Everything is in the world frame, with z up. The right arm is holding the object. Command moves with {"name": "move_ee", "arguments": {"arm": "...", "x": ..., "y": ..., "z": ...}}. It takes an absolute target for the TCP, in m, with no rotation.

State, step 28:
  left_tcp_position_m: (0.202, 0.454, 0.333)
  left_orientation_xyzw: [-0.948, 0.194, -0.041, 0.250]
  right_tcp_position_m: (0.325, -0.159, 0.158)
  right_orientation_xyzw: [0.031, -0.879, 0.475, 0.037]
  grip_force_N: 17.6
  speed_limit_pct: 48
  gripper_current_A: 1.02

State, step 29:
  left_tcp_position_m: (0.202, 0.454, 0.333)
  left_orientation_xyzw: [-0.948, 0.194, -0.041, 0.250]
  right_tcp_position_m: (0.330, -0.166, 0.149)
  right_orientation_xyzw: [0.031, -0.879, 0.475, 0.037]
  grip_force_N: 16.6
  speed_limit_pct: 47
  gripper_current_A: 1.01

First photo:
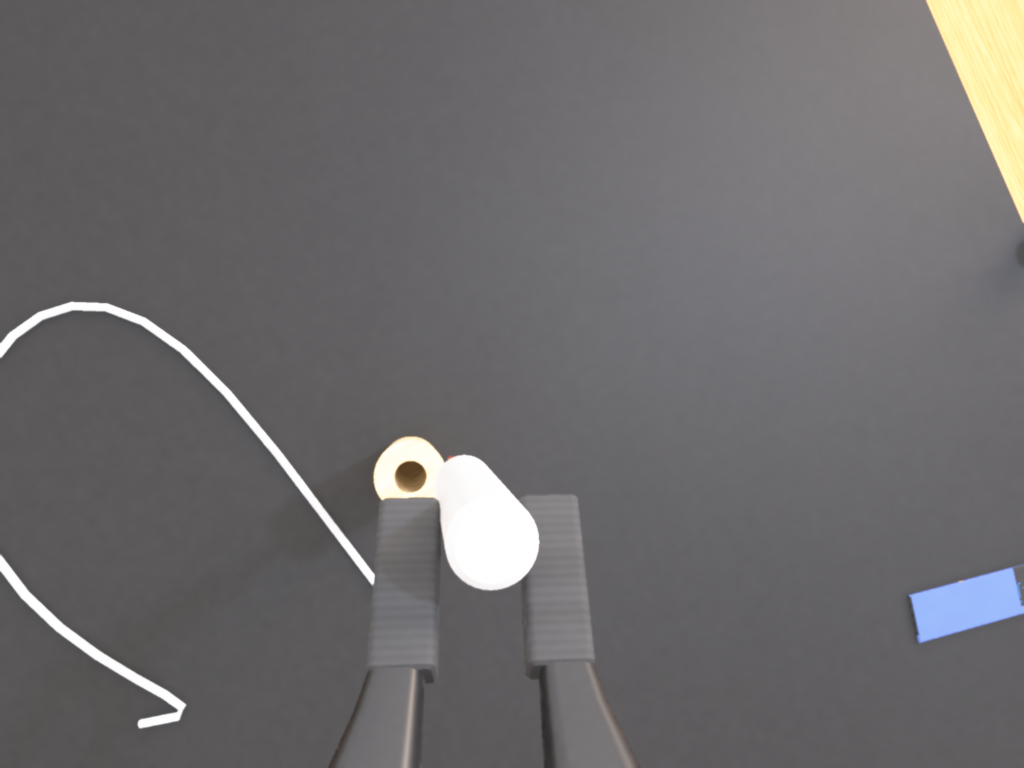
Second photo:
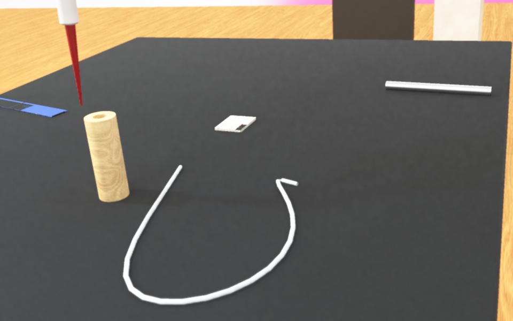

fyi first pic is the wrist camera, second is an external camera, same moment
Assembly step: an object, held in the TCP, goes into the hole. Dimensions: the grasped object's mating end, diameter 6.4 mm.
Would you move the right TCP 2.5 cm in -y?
{"name": "move_ee", "arguments": {"arm": "right", "x": 0.330, "y": -0.191, "z": 0.149}}
